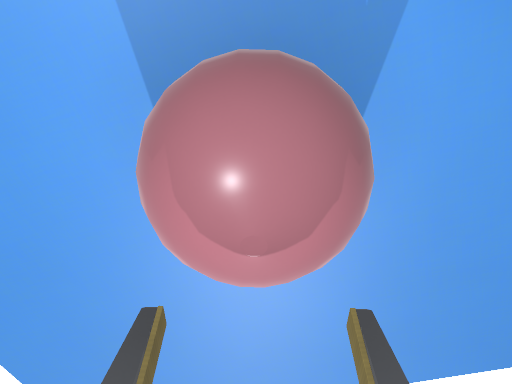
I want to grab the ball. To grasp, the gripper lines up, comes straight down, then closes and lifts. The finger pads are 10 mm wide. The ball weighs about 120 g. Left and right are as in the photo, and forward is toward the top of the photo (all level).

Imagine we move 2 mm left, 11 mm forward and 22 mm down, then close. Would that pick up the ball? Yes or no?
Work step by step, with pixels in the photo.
Open fingertips: [168, 247] and [335, 249]
Their height above the table: 34 mm
Way in: clear.
The fingers overlap it by 22 mm from their tips.
They meet a corner or a slope.
That's too steep for friction to hold.
Answer: No

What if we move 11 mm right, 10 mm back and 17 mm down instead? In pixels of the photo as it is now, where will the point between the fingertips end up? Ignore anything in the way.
[285, 296]

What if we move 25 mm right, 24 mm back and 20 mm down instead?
[316, 313]
